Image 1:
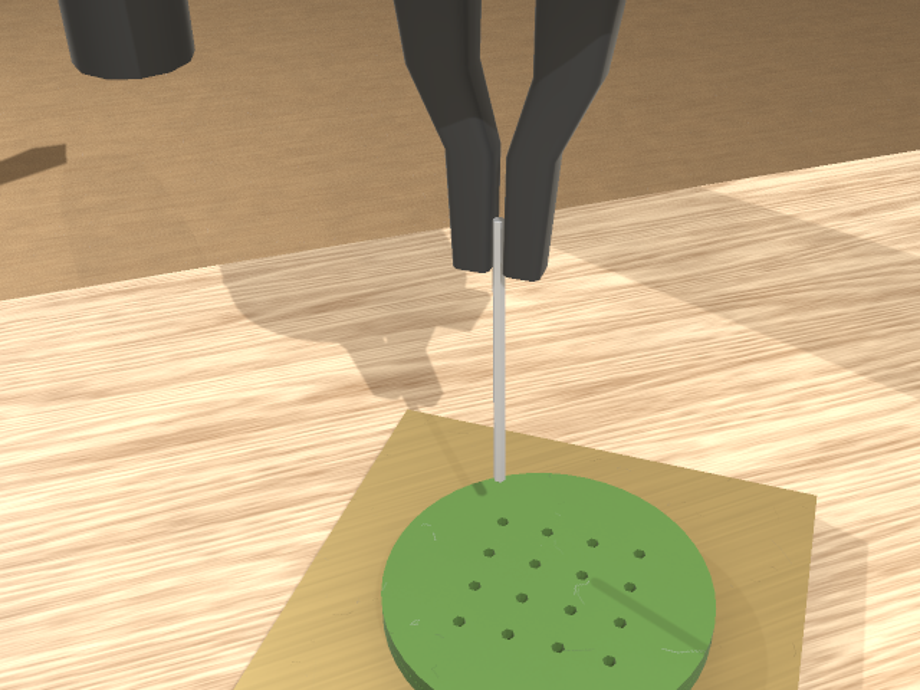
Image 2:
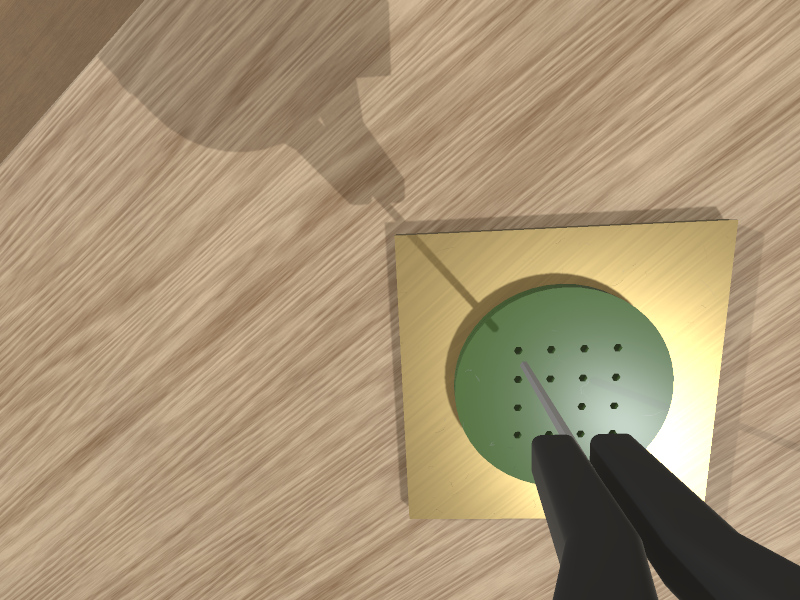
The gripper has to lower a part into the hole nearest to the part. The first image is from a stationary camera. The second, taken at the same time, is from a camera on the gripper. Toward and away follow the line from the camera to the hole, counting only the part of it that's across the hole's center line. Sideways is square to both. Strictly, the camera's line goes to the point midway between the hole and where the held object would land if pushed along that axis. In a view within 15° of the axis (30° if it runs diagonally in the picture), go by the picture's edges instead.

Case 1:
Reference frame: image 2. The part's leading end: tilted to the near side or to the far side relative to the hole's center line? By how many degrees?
3° to the far side
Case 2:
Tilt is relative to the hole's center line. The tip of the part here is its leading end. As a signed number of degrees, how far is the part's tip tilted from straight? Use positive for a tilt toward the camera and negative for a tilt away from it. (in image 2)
-3°
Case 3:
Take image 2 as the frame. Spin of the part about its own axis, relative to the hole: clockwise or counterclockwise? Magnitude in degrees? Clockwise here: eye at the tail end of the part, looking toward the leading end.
Can't tell exactly from this view: somewhere between 10° clockwise and 21° counterclockwise. I'd look again from closer, or from another side.
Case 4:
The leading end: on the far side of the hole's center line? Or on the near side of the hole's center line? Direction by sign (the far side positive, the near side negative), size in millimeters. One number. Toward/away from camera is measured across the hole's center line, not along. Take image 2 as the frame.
-0.6
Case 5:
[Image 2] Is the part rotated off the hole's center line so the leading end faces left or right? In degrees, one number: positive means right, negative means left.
0
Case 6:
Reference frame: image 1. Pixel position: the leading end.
(499, 479)
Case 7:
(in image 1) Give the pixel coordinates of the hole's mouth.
(502, 521)
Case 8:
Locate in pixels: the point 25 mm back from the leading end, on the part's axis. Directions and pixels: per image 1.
(499, 399)
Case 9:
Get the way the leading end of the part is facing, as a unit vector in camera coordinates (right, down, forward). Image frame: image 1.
[0.02, 0.85, 0.53]
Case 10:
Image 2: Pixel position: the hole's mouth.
(518, 350)
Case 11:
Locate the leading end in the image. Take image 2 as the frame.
(524, 365)
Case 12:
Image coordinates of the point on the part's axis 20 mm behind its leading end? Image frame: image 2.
(537, 387)
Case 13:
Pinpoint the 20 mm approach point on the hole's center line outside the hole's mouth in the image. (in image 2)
(531, 370)
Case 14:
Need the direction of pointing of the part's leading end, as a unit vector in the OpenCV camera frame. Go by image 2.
[0.08, -0.18, 0.98]
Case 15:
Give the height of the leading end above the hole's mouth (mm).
14.9
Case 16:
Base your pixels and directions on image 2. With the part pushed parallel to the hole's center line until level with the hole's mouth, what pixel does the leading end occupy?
(515, 350)
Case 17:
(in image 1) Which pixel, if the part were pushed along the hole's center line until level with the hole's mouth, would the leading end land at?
(498, 520)
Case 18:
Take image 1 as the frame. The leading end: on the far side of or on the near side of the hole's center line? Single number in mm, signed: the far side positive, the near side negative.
0.4
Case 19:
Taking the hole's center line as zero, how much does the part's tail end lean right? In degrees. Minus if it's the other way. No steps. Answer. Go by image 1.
-1
